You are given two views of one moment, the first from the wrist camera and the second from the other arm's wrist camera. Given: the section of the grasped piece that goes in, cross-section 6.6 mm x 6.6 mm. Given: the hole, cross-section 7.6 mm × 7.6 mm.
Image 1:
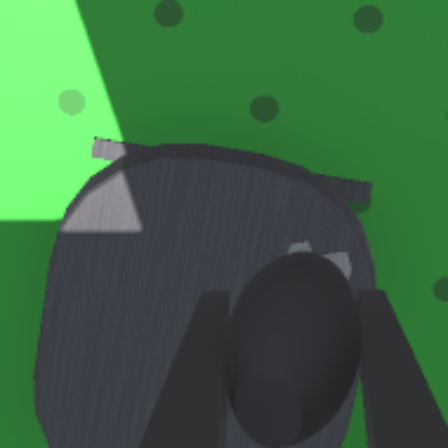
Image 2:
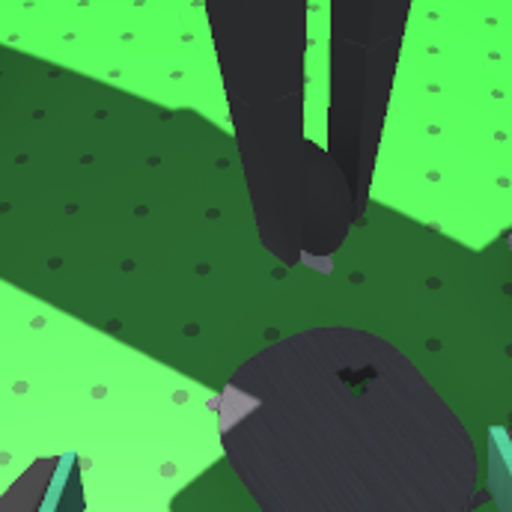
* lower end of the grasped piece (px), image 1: (323, 263)
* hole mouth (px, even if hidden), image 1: (290, 294)
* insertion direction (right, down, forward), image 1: [0.10, -0.37, 0.93]
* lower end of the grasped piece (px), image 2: (323, 258)
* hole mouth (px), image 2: (360, 377)
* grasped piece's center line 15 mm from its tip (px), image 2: (313, 217)
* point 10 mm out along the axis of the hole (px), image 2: (362, 350)
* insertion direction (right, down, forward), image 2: [-0.04, 0.50, 0.86]
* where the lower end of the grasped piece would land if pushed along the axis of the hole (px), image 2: (321, 323)
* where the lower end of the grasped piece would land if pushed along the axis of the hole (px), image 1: (319, 186)
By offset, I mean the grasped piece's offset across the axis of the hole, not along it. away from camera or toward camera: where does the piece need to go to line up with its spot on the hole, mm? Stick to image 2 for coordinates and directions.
toward camera, 14.6 mm
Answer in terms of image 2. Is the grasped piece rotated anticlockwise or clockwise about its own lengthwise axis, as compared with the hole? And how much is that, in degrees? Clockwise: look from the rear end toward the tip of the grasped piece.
24° anticlockwise
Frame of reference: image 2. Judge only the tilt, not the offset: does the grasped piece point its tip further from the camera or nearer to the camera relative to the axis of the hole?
further
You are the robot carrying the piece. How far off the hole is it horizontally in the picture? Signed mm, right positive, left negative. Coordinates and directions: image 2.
-9.6 mm
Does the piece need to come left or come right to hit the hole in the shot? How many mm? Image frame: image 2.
Right, 9.6 mm
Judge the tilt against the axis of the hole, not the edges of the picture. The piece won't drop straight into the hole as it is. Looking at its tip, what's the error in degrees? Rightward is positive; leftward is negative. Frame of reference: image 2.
+8°
